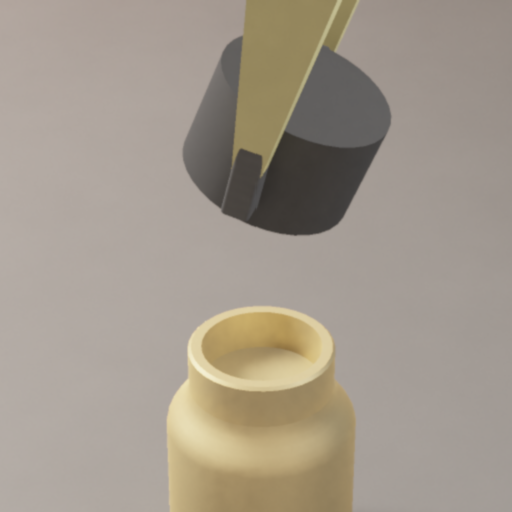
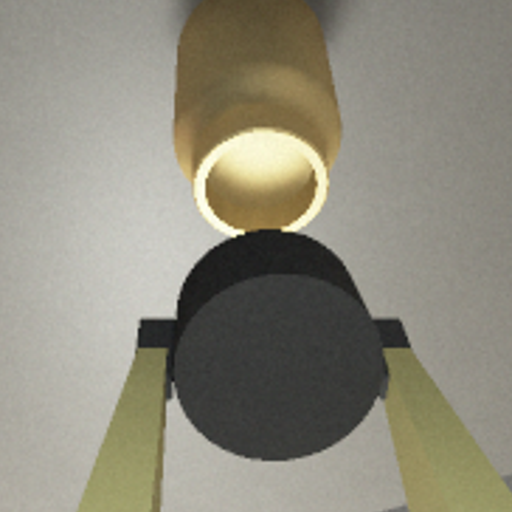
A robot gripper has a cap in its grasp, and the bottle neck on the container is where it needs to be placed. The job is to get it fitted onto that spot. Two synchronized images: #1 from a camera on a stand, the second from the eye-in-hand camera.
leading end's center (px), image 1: (265, 177)
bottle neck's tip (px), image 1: (261, 344)
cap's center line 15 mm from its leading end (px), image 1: (286, 132)
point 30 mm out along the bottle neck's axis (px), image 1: (262, 252)
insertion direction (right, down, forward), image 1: [-0.02, 0.85, 0.53]
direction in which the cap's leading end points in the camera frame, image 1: [-0.37, 0.72, 0.59]
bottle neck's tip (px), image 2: (260, 189)
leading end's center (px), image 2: (267, 316)
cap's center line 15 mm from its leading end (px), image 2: (272, 343)
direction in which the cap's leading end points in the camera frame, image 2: [-0.02, -0.45, 0.89]
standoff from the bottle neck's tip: 52.5 mm
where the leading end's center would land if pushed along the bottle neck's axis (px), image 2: (257, 187)
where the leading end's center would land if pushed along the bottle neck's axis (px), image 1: (264, 343)
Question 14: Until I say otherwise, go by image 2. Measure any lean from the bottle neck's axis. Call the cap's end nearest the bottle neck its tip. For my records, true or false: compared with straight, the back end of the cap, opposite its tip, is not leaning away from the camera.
True
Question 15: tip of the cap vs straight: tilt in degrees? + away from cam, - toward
+22°
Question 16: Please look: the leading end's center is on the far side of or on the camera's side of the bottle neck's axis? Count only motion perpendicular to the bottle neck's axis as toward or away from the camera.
camera's side
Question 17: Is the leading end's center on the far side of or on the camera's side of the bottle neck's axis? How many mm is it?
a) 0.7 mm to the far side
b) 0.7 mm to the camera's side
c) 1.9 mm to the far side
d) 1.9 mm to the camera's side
b
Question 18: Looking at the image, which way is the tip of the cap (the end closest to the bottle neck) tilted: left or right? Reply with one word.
left
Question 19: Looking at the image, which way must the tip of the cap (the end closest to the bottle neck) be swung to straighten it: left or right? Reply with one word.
right
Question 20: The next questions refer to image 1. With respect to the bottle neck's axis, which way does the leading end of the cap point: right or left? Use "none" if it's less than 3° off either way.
left
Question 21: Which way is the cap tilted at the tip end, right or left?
Left
